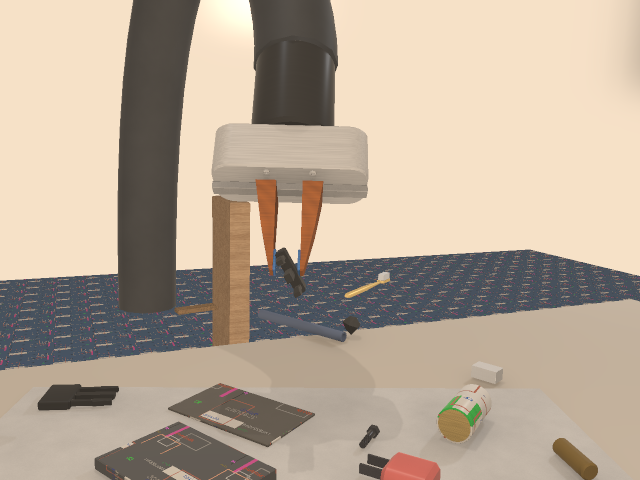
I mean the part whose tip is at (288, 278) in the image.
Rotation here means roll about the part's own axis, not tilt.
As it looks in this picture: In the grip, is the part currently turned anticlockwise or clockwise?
Anticlockwise
